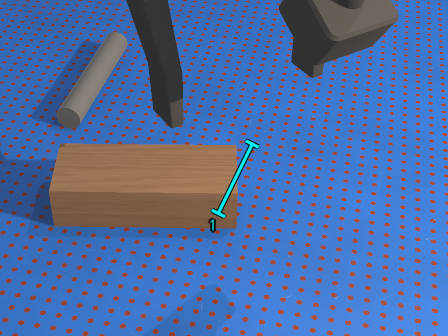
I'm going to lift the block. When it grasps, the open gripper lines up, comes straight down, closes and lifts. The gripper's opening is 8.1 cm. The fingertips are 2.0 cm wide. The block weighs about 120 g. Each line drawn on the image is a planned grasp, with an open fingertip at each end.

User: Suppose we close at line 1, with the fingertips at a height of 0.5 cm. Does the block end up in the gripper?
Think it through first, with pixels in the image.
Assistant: Open fingertips: (218, 213) and (252, 144)
Way in: a finger hits the block at (204, 182).
Answer: No
